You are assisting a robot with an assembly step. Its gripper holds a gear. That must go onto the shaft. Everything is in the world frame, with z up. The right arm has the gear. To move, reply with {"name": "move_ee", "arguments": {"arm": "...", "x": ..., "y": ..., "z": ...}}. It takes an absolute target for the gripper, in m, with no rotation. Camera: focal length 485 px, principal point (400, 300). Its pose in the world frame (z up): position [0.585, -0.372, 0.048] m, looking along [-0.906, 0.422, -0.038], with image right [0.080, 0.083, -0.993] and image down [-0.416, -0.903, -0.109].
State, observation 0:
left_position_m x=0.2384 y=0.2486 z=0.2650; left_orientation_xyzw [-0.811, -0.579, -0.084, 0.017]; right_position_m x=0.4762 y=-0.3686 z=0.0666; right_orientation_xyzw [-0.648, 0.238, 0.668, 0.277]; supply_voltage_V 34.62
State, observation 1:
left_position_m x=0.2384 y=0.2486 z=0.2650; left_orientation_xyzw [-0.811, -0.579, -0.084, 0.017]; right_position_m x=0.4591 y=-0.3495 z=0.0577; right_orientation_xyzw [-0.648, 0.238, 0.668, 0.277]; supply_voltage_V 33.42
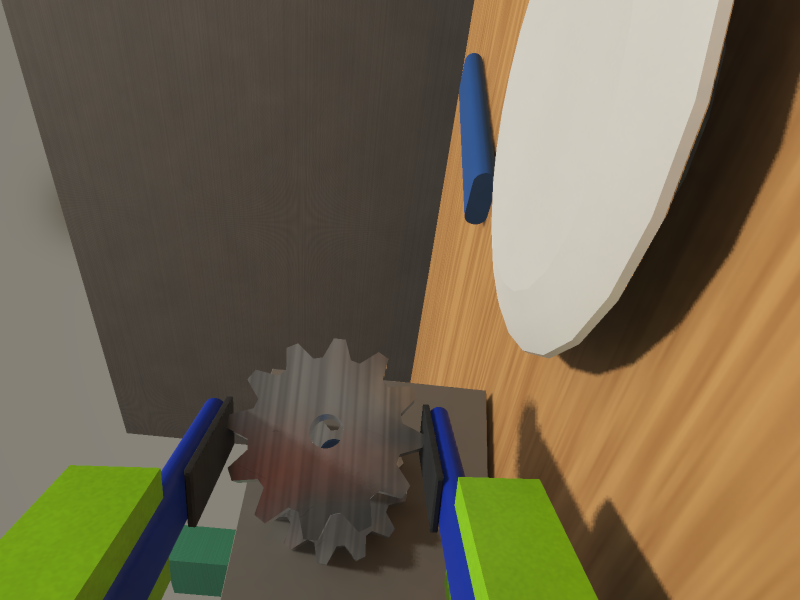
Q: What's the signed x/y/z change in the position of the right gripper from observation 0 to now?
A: x=-0.0171 y=0.0191 z=-0.0089

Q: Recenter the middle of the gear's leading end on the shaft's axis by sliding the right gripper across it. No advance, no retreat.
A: {"name": "move_ee", "arguments": {"arm": "right", "x": 0.4594, "y": -0.3527, "z": 0.0560}}

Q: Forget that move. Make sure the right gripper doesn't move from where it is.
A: {"name": "move_ee", "arguments": {"arm": "right", "x": 0.4591, "y": -0.3495, "z": 0.0577}}
